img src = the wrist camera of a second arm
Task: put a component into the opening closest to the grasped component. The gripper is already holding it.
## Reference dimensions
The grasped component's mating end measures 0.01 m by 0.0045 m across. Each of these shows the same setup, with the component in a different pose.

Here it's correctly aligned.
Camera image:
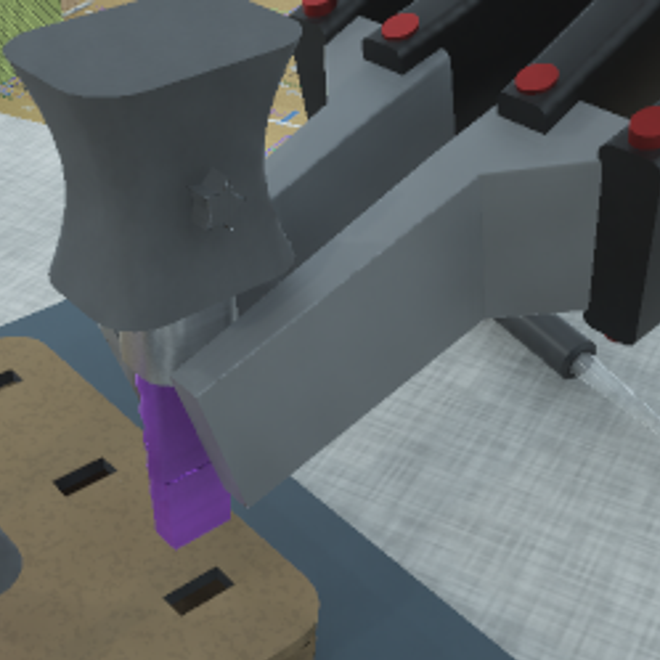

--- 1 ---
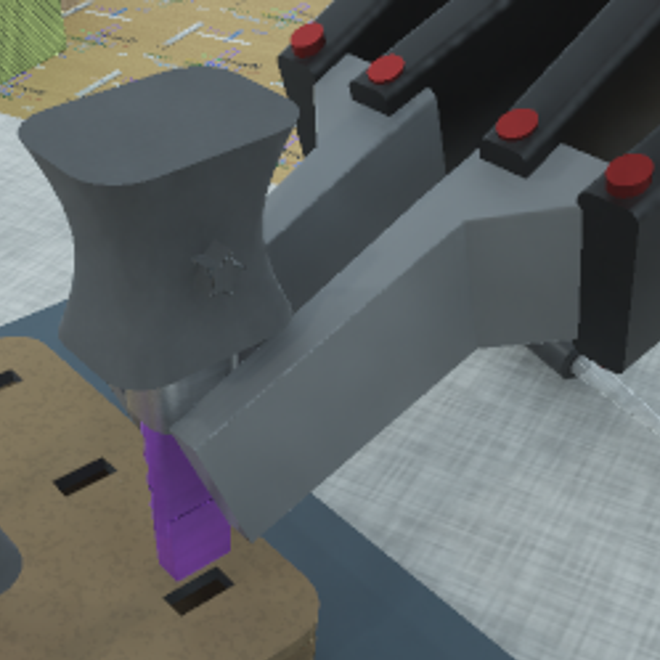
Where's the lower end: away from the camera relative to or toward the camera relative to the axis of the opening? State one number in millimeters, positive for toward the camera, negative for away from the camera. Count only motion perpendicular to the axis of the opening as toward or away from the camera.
0.1
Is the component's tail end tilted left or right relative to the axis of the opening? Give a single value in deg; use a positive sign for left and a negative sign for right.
0
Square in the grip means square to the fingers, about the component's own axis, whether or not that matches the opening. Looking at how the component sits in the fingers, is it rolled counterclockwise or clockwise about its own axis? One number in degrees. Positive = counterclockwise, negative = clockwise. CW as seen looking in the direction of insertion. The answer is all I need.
0
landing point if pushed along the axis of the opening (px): (198, 591)
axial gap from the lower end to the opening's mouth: 7.4 mm

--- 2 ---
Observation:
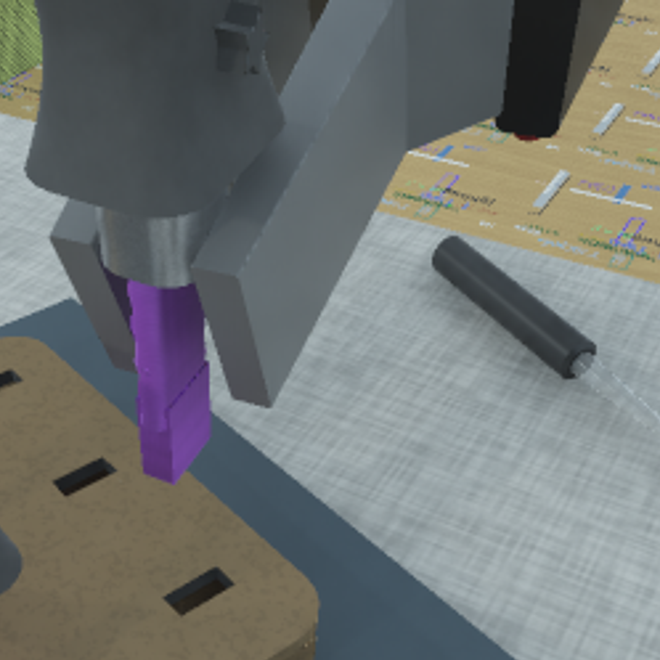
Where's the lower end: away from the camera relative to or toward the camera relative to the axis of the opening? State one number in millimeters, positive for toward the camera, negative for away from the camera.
0.8
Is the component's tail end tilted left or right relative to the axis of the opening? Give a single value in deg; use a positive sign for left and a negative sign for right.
-2
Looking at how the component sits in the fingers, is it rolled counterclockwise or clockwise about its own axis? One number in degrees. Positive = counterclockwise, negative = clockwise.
-1
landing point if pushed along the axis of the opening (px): (190, 595)
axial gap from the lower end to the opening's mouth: 27.6 mm

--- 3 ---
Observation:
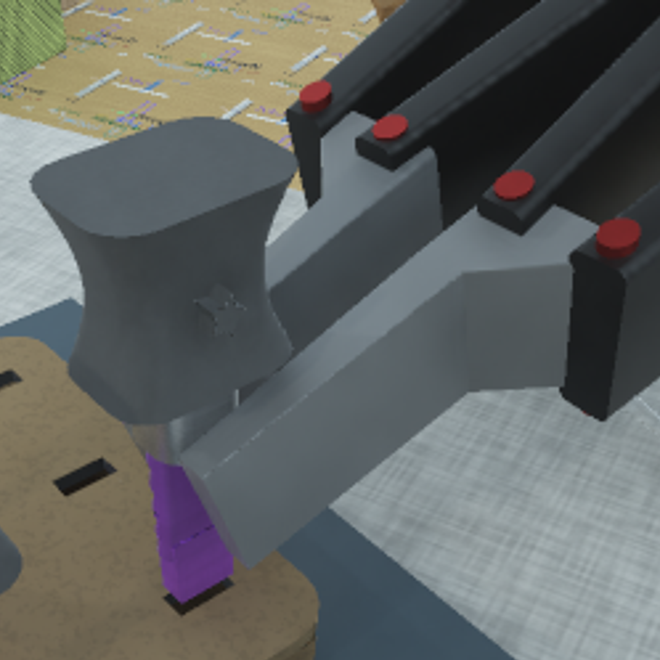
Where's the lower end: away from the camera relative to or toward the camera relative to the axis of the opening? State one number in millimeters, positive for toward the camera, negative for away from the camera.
0.2
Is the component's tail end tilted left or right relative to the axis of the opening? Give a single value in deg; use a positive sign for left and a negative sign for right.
0
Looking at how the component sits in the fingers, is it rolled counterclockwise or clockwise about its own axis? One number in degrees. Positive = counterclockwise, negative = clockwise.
0
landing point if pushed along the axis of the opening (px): (199, 591)
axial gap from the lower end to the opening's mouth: 2.5 mm

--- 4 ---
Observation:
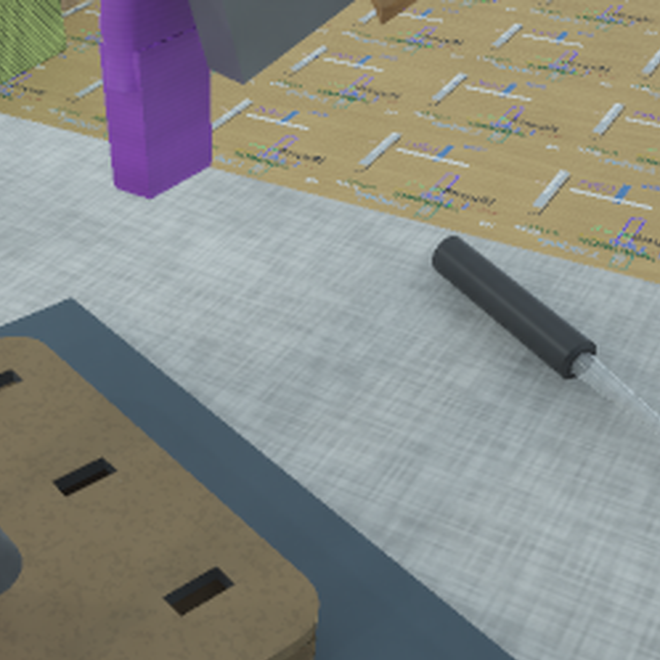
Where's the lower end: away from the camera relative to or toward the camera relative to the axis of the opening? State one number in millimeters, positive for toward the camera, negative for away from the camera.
0.2
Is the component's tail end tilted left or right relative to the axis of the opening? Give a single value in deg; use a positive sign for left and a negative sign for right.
-1
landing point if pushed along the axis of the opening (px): (198, 591)
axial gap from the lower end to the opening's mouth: 62.4 mm

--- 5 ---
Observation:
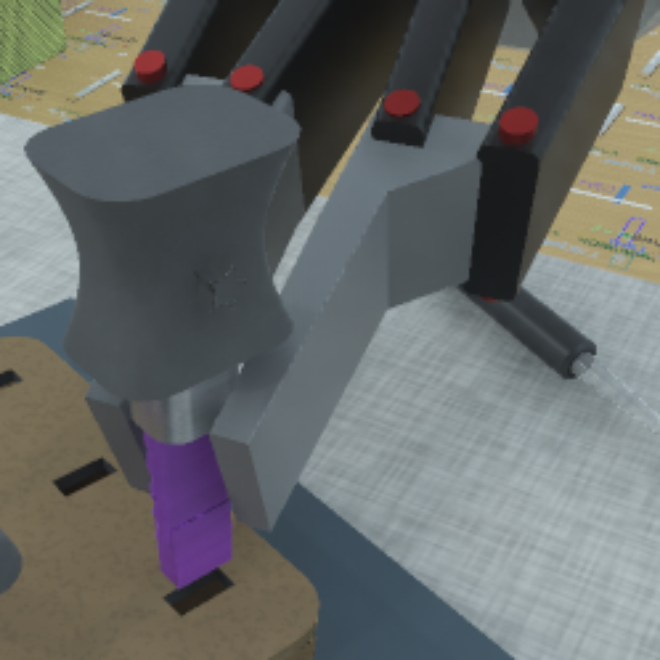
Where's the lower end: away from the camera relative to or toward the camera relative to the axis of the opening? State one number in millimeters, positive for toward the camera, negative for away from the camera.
0.0
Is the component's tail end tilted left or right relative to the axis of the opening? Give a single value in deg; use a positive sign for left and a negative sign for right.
0
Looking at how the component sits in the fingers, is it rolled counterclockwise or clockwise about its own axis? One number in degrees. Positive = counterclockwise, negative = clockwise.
-27
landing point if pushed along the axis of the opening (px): (199, 590)
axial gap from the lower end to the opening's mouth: 5.6 mm

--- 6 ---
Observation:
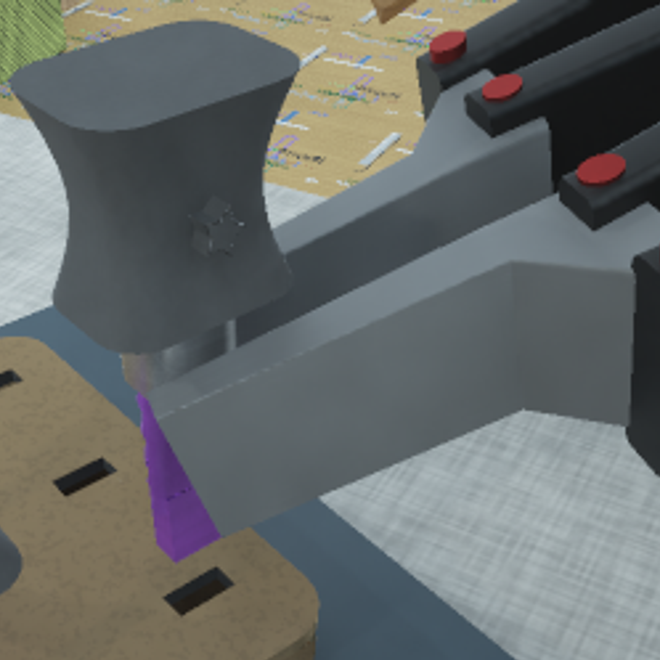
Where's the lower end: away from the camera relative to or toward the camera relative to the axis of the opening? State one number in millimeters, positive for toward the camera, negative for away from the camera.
0.2
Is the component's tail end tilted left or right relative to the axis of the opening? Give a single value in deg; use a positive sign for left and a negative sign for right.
0
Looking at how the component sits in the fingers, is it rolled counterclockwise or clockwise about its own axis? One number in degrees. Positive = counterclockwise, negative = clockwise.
22
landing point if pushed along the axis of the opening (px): (198, 591)
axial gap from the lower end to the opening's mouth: 11.4 mm

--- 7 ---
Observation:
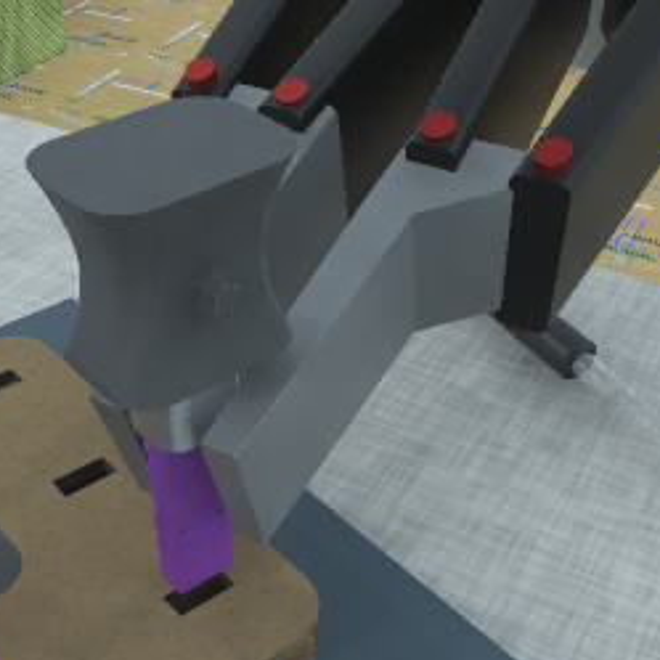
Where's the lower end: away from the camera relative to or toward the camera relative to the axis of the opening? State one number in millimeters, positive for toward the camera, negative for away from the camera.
0.1
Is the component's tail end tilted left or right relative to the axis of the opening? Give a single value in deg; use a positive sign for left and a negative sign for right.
0
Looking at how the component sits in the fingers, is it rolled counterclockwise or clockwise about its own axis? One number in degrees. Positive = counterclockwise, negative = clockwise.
-19
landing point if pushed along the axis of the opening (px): (199, 591)
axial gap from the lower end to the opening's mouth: 4.5 mm
